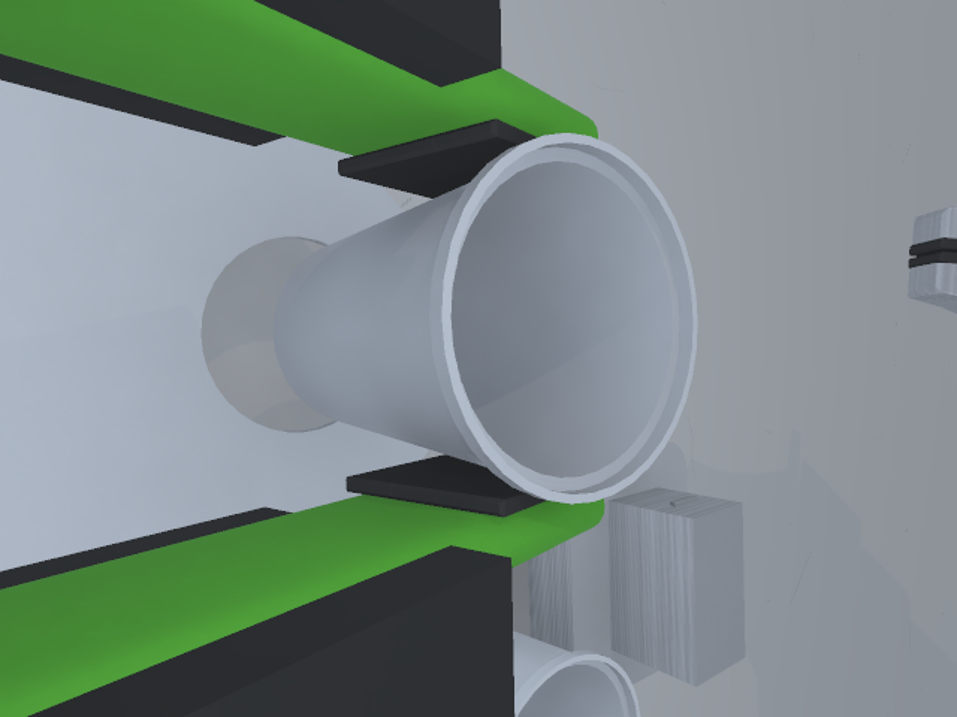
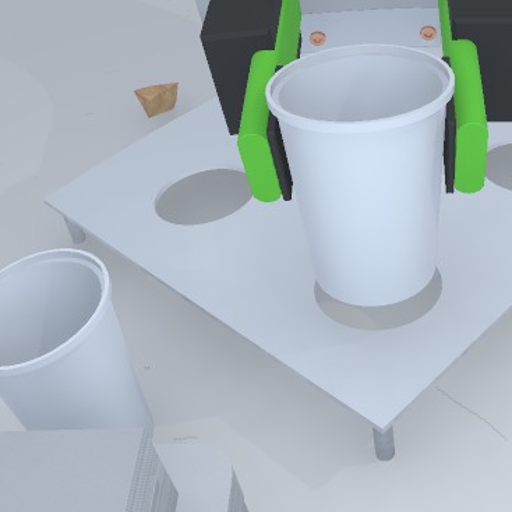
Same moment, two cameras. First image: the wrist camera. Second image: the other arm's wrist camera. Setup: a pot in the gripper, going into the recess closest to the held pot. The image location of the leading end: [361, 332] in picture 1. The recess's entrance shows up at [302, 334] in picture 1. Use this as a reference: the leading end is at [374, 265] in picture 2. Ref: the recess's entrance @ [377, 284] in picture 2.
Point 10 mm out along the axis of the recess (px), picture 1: [327, 333]
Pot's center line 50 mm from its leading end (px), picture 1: [577, 320]
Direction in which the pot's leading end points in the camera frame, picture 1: [-0.62, 0.00, 0.78]
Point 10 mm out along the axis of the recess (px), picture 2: [375, 256]
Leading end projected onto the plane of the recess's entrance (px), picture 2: [377, 298]
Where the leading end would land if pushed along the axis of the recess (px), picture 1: [330, 334]

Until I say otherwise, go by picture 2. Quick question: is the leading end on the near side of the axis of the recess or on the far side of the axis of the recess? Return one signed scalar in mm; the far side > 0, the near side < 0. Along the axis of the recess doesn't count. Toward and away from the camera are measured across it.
-5

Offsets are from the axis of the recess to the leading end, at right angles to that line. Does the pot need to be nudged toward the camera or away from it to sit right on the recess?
Away from it

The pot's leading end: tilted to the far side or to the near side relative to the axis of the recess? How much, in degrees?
Near side, 1 degree
